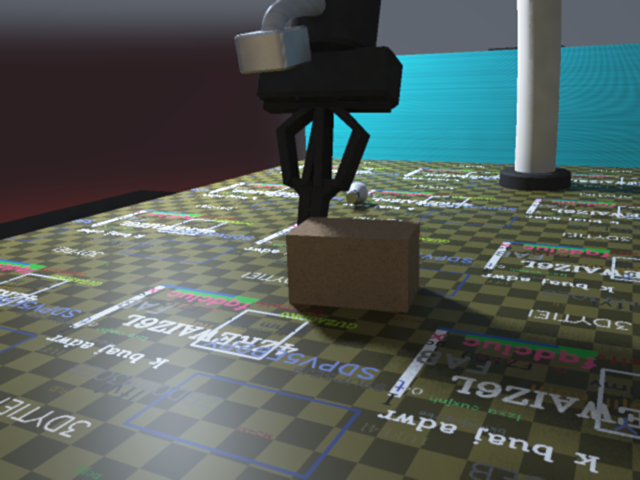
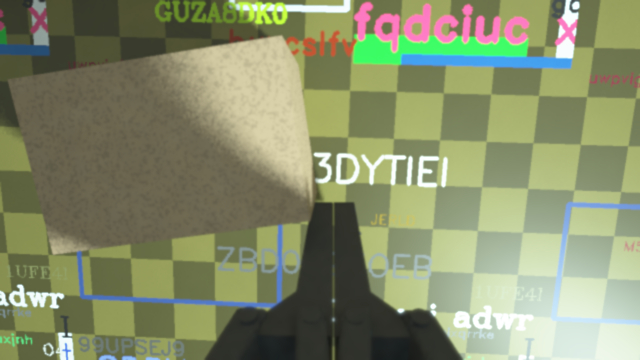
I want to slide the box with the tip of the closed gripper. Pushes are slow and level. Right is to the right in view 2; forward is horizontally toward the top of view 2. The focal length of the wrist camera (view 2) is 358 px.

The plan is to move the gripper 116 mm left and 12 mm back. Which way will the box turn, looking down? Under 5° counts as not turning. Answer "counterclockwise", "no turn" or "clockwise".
no turn

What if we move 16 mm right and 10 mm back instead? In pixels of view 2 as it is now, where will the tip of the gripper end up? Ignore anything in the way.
[374, 244]

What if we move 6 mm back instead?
[333, 233]
